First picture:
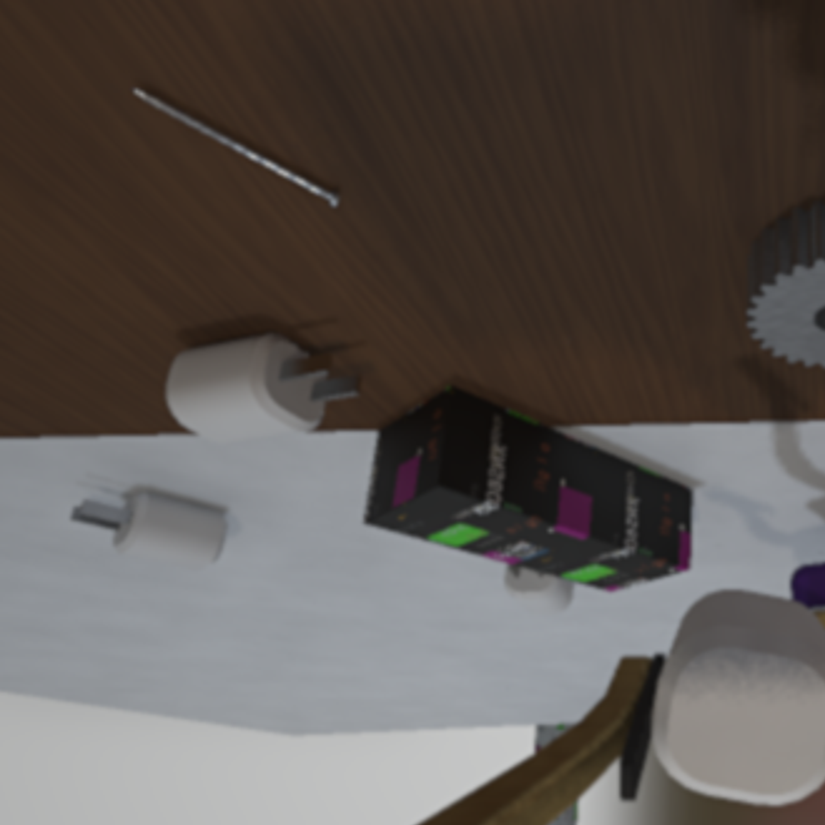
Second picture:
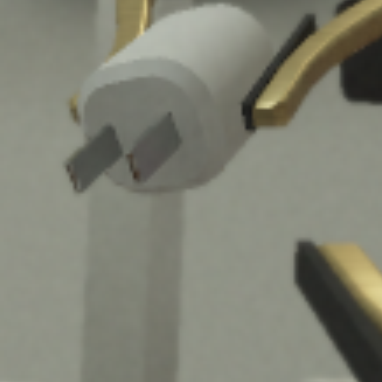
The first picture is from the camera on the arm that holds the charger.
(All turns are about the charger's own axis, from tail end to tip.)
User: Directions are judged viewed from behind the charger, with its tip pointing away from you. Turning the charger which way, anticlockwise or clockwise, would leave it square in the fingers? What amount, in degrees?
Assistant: 11° anticlockwise
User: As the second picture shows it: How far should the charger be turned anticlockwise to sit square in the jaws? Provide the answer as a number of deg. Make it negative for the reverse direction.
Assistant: -11
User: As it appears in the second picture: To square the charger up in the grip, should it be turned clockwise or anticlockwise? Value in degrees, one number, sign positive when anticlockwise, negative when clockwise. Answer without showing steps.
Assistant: -11
